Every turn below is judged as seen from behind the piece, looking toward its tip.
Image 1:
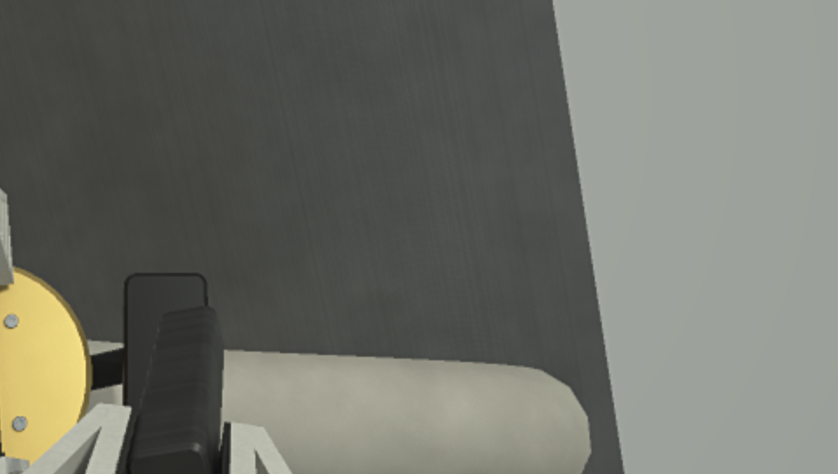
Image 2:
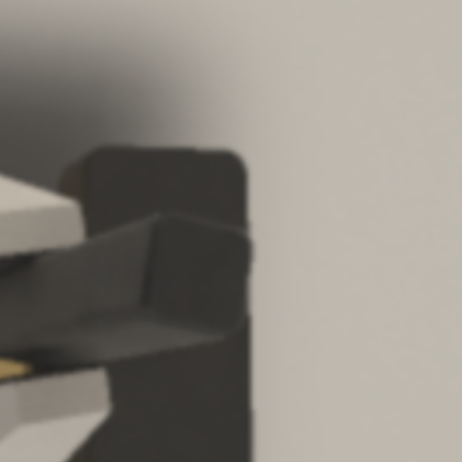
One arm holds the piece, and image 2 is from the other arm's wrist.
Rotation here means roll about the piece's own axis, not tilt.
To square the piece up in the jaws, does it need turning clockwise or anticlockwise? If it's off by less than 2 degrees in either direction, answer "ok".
Clockwise
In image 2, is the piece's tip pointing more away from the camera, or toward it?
Toward
